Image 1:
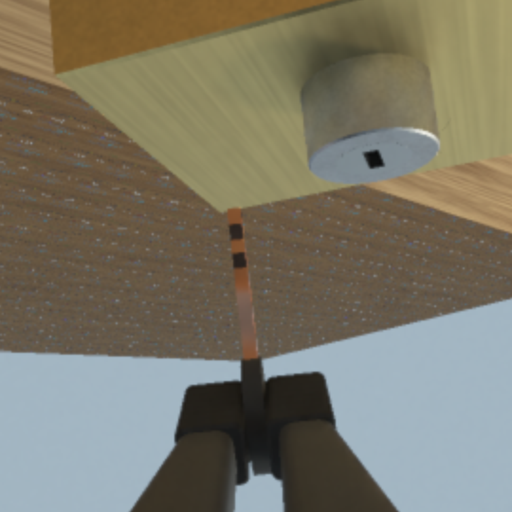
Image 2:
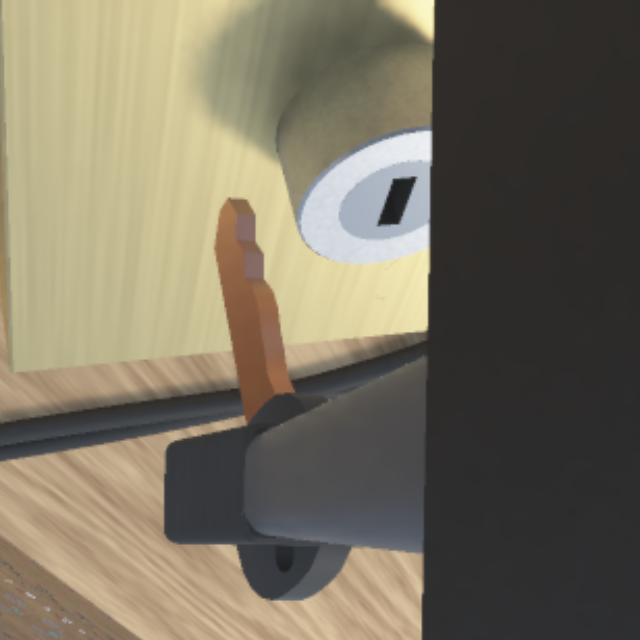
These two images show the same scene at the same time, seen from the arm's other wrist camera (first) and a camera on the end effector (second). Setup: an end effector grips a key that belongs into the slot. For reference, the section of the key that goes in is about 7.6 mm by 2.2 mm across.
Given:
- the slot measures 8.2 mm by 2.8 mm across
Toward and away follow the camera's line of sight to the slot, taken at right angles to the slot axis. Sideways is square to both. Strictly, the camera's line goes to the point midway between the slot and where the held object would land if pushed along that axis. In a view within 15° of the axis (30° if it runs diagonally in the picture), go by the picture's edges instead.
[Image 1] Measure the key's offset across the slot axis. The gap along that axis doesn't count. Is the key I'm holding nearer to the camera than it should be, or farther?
It's nearer than it should be.

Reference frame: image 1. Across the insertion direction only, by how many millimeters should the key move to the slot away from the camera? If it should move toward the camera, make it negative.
+8 mm

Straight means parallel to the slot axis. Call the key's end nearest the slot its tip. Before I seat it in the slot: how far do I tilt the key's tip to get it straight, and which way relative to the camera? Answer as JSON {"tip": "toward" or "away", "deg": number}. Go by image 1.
{"tip": "away", "deg": 5}

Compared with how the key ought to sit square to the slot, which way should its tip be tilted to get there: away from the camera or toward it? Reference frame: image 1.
Away from the camera

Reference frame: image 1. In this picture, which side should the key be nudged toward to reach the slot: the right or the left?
It should be nudged toward the right.

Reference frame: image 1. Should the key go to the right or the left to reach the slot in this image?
The right
